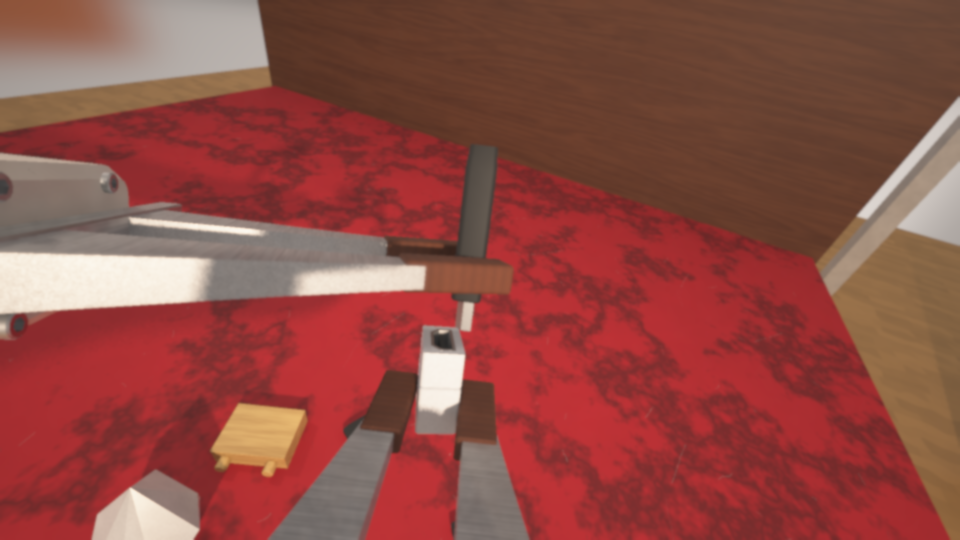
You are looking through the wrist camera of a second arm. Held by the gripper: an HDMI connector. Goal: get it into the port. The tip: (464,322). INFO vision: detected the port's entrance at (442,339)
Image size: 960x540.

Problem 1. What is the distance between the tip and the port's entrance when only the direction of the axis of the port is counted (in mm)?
5.7
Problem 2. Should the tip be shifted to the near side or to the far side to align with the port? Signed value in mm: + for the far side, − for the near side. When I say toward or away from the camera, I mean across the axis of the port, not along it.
-0.5
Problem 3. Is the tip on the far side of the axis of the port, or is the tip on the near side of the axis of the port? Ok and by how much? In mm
0.5 mm to the far side
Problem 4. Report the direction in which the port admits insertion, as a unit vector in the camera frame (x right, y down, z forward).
[-0.12, 0.97, 0.19]
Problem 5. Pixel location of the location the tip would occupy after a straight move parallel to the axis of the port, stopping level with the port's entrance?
(461,340)
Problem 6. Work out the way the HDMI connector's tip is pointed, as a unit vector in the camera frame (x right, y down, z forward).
[-0.12, 0.97, 0.19]
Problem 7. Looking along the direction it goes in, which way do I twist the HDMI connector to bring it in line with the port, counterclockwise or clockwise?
Twist it 10° counterclockwise.
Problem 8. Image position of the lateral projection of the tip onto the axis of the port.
(444,321)
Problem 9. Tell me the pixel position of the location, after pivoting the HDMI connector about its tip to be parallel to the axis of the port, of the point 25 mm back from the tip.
(473,240)
